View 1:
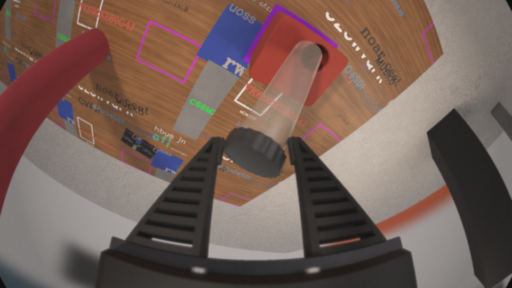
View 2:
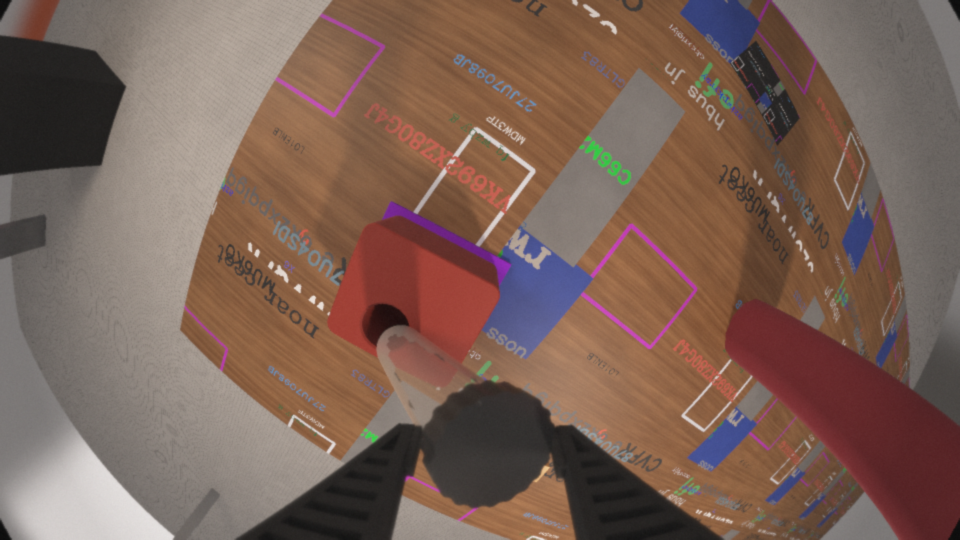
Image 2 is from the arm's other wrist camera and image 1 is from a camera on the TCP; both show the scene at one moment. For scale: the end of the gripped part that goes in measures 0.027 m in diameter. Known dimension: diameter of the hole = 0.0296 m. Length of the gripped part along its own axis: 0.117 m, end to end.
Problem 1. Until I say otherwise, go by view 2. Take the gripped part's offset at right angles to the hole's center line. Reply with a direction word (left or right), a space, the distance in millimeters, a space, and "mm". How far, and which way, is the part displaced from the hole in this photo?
right 11 mm

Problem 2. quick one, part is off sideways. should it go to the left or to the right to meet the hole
to the left

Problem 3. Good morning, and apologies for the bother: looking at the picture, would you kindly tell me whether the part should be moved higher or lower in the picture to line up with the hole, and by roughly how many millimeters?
Higher, by 7 mm

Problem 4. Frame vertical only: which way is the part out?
Toward the bottom

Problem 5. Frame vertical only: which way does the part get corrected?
Toward the top

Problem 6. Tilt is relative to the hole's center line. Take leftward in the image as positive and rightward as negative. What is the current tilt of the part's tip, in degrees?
26°

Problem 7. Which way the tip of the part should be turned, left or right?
It should be turned to the right.

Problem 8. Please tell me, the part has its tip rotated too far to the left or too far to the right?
Too far to the left.

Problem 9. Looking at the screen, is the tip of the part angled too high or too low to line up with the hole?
Too low

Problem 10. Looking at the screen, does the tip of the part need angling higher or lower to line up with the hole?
Higher
